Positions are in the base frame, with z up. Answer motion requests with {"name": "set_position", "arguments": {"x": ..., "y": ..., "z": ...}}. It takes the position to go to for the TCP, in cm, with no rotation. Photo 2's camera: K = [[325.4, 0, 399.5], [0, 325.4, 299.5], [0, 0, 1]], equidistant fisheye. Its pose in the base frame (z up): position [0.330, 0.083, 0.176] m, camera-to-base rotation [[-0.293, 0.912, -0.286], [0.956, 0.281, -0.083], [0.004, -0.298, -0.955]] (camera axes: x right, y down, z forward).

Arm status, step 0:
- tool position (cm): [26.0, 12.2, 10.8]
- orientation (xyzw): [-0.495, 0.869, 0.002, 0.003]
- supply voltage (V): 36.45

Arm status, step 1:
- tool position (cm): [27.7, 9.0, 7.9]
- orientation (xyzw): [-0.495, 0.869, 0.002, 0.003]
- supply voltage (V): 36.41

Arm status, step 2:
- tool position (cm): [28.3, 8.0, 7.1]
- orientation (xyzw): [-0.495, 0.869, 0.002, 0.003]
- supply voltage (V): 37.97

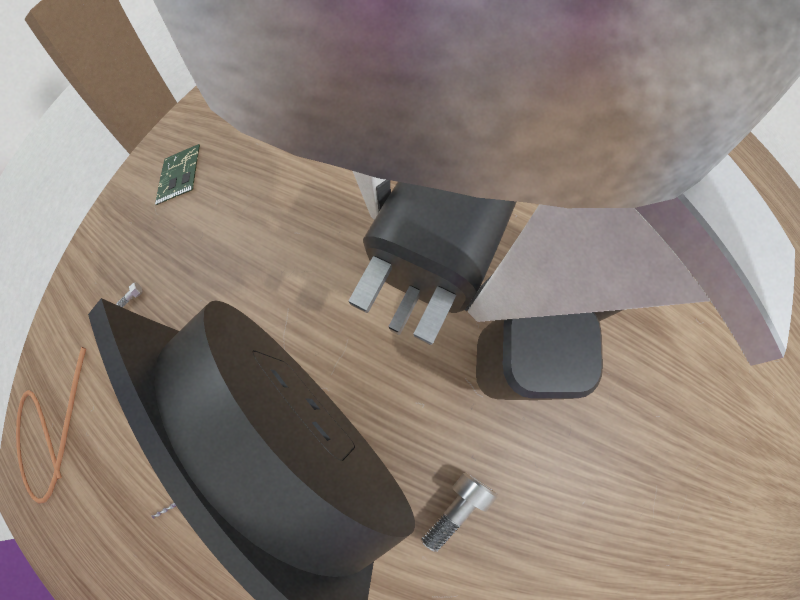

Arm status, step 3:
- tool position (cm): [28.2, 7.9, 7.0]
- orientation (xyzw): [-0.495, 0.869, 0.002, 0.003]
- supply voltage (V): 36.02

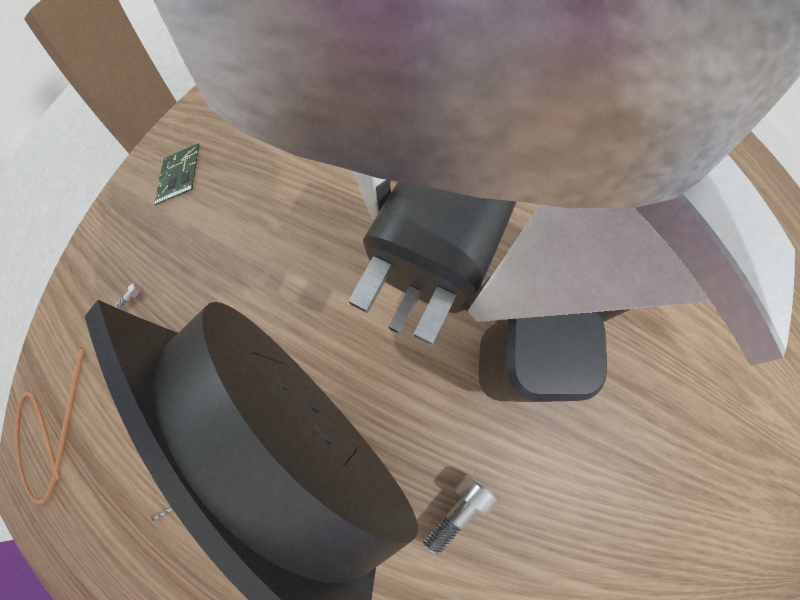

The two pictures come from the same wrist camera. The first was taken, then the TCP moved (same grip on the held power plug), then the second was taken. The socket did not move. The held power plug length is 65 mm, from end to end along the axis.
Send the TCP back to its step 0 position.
{"name": "set_position", "arguments": {"x": 26.0, "y": 12.2, "z": 10.8}}
